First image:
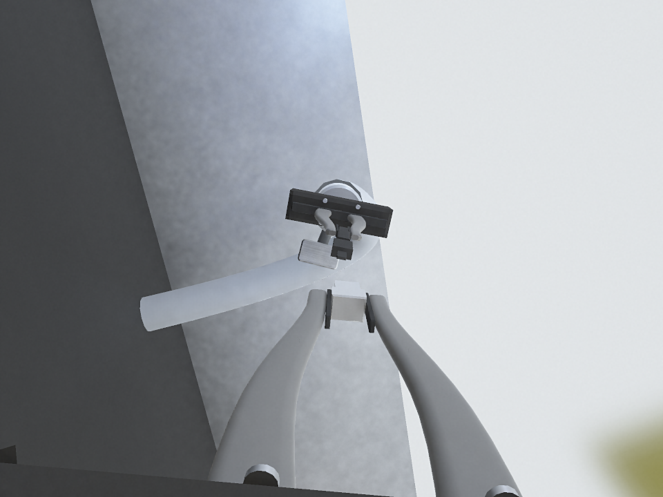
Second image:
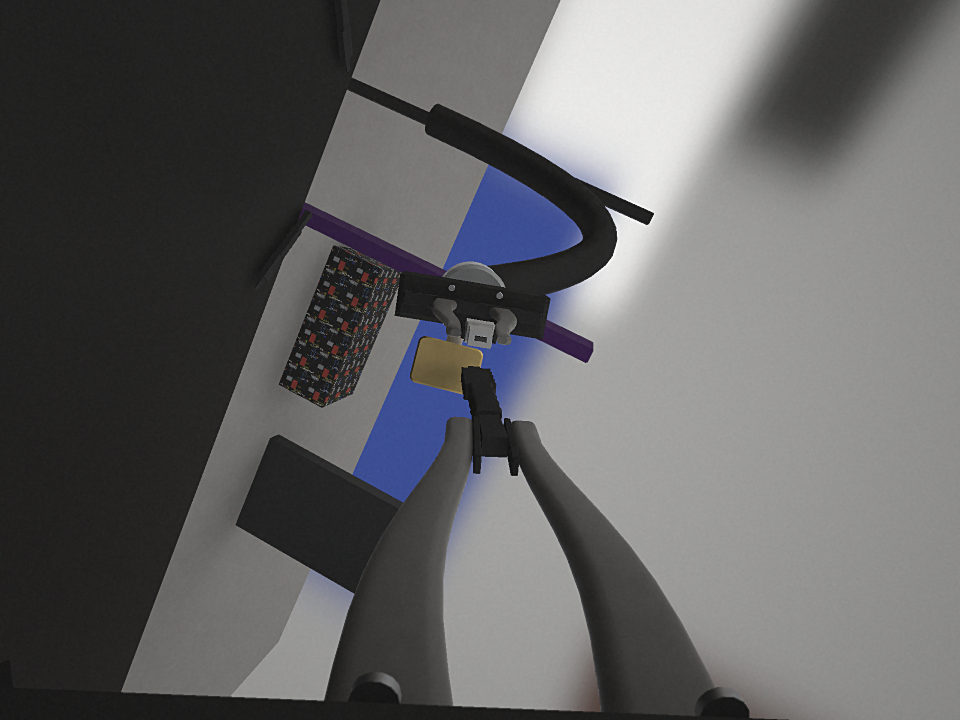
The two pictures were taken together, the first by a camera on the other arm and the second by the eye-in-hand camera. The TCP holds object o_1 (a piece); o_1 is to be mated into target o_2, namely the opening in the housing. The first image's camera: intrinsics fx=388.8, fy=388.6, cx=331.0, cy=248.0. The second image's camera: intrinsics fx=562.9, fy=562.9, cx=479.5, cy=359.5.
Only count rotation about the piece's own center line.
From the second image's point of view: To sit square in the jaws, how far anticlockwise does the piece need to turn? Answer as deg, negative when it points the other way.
0
